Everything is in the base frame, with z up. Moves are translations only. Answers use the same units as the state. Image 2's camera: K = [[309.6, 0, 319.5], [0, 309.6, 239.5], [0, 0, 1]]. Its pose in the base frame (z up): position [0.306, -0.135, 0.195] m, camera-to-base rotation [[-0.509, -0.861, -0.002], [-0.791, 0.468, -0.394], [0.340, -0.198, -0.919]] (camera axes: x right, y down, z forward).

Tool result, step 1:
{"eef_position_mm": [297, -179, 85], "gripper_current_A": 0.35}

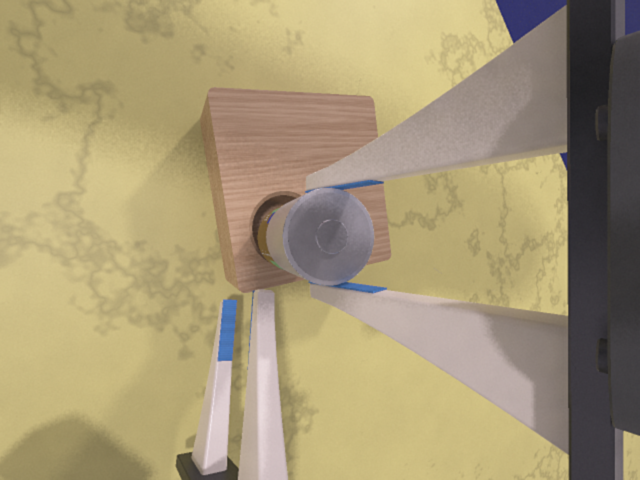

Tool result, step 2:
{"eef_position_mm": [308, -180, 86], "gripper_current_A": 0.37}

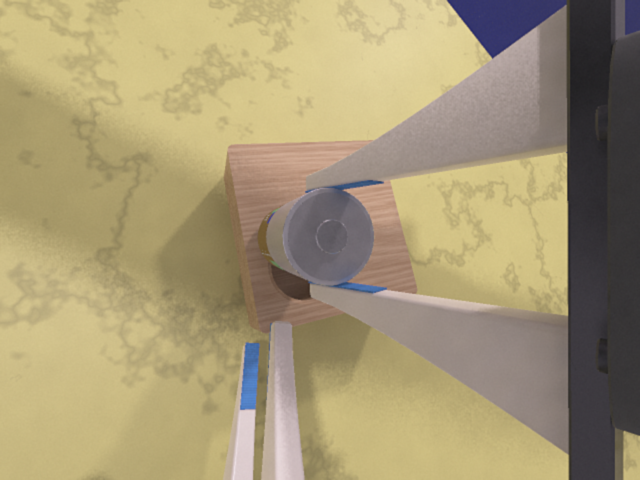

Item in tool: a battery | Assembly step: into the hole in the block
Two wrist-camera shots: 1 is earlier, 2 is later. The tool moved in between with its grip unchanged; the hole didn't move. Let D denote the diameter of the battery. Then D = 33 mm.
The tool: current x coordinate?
308 mm

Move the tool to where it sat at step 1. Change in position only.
[-11, 1, -1]

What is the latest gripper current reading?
0.37 A

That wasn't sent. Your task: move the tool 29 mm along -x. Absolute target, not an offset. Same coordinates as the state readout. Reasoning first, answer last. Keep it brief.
Now at [308, -180, 86]
Move by [-29, 0, 0]
x: 308 - 29 = 279
y: -180 + 0 = -180
z: 86 + 0 = 86
Answer: [279, -180, 86]
